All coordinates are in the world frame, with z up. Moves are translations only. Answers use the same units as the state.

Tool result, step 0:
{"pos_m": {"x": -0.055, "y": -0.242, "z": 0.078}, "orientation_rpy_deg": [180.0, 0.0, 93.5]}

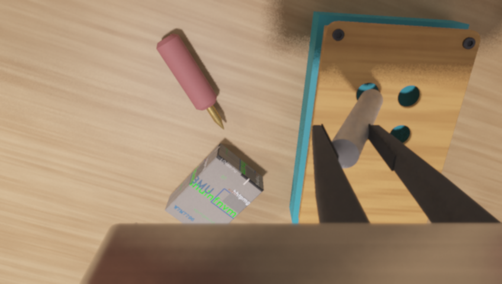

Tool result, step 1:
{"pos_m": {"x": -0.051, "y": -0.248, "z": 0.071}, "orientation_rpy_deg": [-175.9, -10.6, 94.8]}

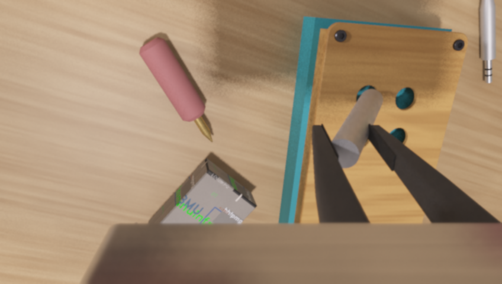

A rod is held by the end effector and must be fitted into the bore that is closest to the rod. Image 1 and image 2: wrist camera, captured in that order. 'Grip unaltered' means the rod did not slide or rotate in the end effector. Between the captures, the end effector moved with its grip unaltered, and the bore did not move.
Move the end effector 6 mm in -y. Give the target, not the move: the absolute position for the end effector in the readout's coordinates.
{"x": -0.051, "y": -0.254, "z": 0.071}
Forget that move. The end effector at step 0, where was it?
{"x": -0.055, "y": -0.242, "z": 0.078}
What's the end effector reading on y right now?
-0.248
